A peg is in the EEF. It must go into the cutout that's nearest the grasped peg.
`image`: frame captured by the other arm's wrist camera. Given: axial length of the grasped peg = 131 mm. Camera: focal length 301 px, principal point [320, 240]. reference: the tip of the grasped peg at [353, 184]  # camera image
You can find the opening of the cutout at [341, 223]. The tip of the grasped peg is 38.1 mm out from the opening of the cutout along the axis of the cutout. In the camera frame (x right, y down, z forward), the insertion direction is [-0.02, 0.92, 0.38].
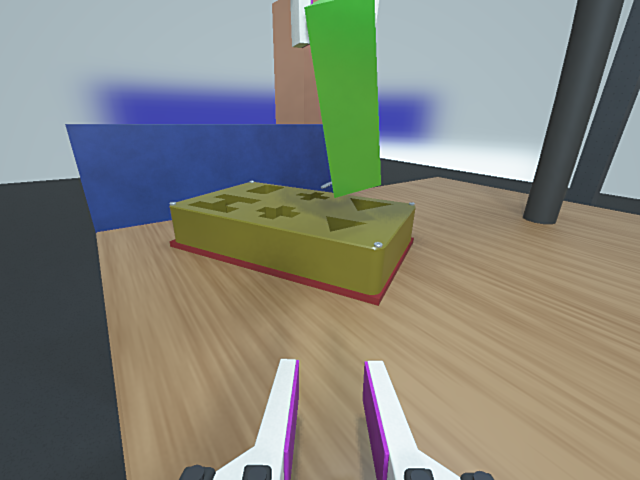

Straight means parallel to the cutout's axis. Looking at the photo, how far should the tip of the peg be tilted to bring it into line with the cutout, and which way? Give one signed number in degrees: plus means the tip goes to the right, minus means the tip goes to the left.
-9°
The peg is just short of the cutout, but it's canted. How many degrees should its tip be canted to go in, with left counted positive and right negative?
+9°
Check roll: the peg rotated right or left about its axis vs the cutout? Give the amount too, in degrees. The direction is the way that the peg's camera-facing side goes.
Left, 21°
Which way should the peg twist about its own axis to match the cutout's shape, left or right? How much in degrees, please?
Right, 21°
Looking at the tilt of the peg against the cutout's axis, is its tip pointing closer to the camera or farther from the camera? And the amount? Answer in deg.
Farther, 20°
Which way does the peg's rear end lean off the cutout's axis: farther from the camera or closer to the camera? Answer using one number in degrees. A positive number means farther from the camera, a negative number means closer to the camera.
-20
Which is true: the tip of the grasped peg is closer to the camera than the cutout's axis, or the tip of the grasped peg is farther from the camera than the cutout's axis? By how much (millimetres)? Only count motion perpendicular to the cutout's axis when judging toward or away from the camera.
Hard to tell from this view: somewhere between 13.0 mm closer and 1.0 mm closer. A closer look or another angle would help.
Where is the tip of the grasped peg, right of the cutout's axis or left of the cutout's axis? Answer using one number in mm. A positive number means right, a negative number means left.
8.8
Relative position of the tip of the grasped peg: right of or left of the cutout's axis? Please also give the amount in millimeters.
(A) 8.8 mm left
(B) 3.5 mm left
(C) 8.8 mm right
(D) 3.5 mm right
C
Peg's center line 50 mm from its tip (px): [347, 129]
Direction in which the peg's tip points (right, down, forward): [0.16, 0.73, 0.66]
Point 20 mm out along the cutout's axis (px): [342, 202]
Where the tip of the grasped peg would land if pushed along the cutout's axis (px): [350, 225]
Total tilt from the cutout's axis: 22°
